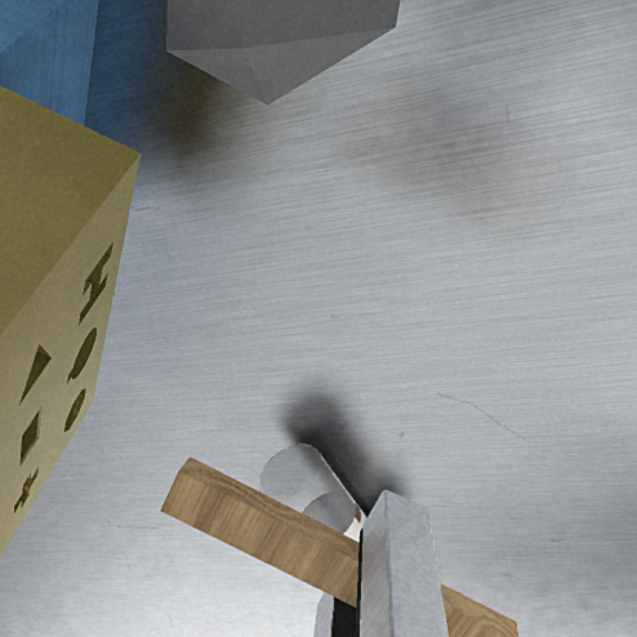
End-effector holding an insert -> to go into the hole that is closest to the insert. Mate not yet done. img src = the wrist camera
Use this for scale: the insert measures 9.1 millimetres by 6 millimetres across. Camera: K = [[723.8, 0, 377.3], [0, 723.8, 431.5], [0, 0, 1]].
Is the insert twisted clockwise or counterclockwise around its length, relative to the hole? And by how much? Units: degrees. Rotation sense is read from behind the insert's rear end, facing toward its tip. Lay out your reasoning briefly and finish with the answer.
Across its tip, its midline runs from [166, 502] to [184, 463]
Matched to the hole, that would run from [170, 495] to [179, 470]
So it's rolled about 25° clockwise
=> Clockwise, 25°
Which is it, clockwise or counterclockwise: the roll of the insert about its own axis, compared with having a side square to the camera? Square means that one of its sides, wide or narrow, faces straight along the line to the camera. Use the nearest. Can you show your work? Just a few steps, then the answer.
Across its tip, its midline runs from [166, 502] to [184, 463]
Square to the camera, that would run from [162, 506] to [187, 461]
So it's rolled about 34° counterclockwise
=> Counterclockwise
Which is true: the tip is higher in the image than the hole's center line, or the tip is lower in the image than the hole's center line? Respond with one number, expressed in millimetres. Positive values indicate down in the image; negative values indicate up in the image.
-1.5
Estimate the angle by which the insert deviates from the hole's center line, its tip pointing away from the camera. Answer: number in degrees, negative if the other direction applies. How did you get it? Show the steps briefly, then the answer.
Tip at [175, 483]
50 mm back along its center line: [418, 605]
If it were straight, that would be at [421, 579]
The difference has a component of 7.1 px closer to the camera
At about 1.77 px/mm, that's 7.1 / 1.77 = 4.0 mm
Its rear end leans asin(4.0 / 50) = 5° that way, so its tip points farther from the camera
=> +5
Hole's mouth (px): [31, 436]
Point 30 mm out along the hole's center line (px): [199, 502]
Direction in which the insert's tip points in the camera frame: [-0.88, -0.46, -0.11]
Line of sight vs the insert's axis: 84°
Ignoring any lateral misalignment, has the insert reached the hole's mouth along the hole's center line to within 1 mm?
No
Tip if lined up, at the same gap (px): [171, 491]
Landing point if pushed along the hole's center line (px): [37, 430]
